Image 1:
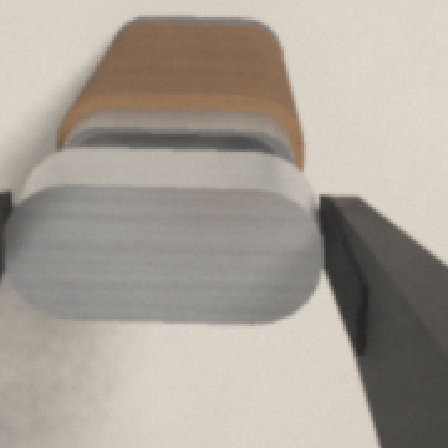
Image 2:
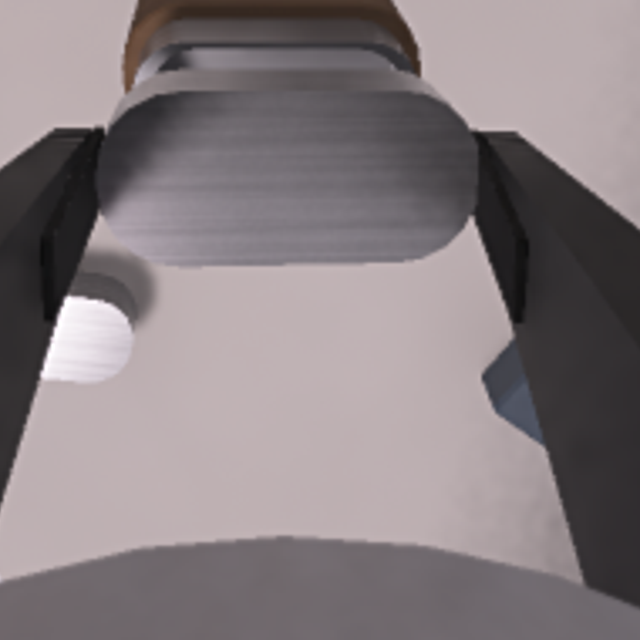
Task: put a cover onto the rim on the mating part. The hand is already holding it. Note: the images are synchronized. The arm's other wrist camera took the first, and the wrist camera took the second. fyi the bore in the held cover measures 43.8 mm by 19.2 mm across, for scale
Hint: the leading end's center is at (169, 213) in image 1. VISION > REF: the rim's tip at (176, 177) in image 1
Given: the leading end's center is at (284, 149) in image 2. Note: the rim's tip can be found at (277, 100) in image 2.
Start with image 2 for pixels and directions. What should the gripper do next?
Swing the cover's back end 4.9 degrees farther from the camera, pivoting on its leading end. Then push it straight on.
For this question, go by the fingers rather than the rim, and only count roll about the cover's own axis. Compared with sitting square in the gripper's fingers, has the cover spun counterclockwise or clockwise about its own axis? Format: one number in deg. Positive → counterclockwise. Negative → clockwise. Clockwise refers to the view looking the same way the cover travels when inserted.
+0.3
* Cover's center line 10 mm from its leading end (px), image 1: (165, 240)
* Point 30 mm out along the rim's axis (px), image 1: (166, 233)
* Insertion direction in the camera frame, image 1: [0.00, -0.28, 0.96]
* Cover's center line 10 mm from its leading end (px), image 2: (288, 167)
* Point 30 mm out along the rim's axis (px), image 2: (288, 166)
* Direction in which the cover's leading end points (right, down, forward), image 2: [-0.12, -0.20, 0.97]
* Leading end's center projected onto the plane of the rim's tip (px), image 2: (277, 103)
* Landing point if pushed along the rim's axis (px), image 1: (176, 175)
